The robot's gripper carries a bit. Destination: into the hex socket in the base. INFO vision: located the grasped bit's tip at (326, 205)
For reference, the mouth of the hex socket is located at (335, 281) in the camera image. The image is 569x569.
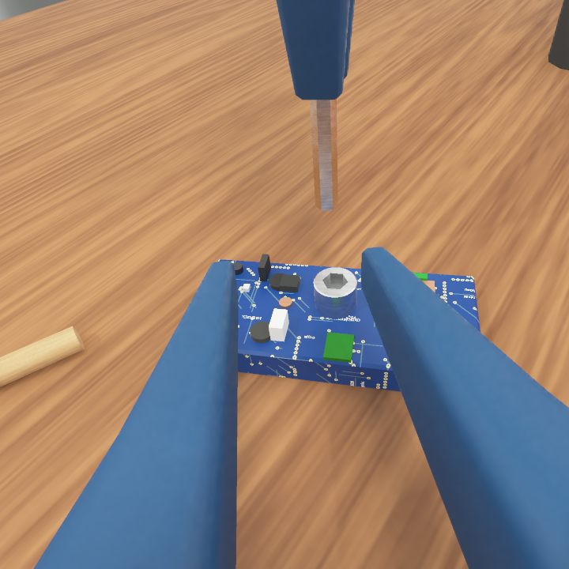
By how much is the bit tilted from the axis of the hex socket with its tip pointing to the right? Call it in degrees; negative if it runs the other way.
0

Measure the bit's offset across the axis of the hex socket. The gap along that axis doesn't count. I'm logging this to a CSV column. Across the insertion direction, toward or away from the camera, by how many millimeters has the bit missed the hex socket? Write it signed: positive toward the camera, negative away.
-29.9

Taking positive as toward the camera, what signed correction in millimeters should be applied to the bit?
+29.9 mm

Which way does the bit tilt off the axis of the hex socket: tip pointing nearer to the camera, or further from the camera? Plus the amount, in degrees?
nearer, 1 degree

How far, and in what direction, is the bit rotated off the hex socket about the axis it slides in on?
10 degrees counterclockwise
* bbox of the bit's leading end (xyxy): [317, 200, 335, 210]
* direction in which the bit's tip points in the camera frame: [0.09, 0.73, 0.68]
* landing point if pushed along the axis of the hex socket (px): (327, 226)
